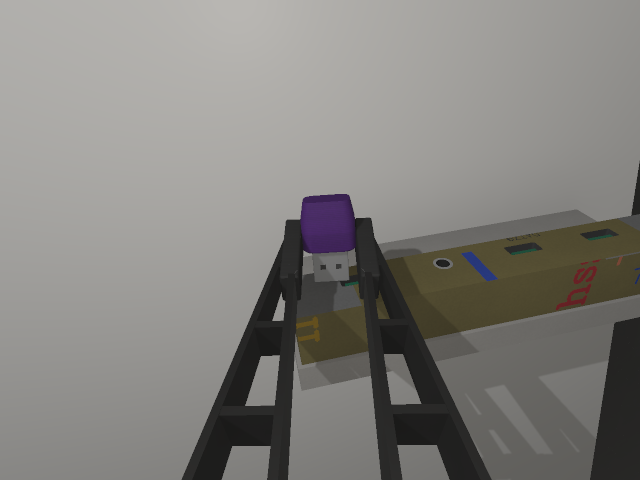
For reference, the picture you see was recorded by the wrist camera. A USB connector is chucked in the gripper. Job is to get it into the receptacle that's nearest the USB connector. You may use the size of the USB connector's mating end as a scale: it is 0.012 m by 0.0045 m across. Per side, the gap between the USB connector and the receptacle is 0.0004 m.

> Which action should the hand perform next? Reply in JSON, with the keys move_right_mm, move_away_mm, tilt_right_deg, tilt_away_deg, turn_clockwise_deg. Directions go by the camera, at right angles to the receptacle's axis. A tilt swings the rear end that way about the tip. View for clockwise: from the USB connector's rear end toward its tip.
{"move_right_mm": 9.0, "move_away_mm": -0.1, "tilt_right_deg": 1, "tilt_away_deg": -11, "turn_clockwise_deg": -12}
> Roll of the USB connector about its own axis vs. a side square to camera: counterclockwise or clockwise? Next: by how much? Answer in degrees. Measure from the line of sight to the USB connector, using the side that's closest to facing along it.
2° clockwise
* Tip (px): [332, 278]
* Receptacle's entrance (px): [357, 279]
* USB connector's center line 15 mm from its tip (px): [329, 238]
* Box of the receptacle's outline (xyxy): [338, 271, 377, 287]
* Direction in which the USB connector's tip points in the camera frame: [0.08, 0.93, 0.35]
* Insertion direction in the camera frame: [0.08, 0.85, 0.52]
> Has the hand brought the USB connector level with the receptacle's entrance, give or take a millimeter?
Yes
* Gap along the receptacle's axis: 1 mm
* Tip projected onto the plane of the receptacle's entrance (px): [332, 280]
